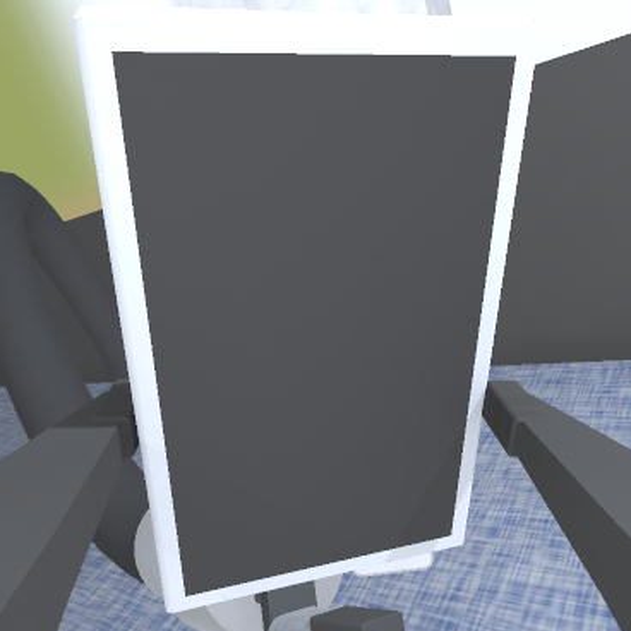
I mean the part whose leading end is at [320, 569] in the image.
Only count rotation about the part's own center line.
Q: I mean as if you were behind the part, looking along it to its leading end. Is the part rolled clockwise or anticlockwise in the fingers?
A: anticlockwise
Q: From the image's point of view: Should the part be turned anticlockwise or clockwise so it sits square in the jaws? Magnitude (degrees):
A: 16 degrees clockwise
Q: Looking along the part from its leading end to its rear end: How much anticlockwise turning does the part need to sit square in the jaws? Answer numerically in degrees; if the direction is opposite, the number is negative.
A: +16
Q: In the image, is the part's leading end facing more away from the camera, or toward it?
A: away
